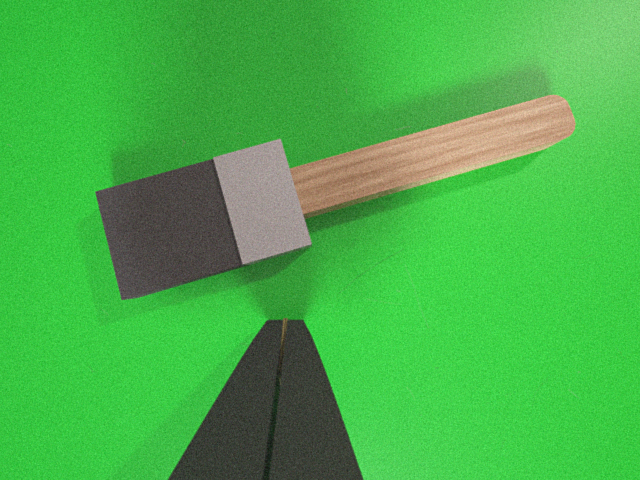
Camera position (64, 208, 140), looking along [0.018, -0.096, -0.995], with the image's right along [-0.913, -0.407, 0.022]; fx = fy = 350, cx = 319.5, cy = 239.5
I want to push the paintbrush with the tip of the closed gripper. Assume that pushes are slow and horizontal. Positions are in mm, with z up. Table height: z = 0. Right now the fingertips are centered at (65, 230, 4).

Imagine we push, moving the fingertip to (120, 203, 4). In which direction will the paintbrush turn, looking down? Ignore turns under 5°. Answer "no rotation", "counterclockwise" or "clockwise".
clockwise
